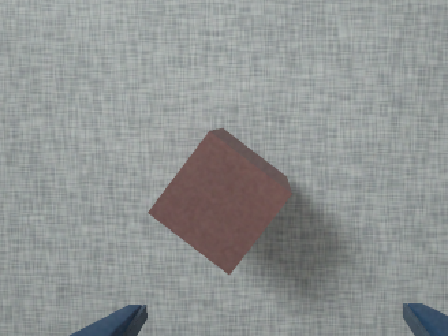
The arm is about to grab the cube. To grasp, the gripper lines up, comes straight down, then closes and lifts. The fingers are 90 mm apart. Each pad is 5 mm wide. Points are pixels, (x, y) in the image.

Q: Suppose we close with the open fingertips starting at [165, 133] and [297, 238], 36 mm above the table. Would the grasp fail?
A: No.
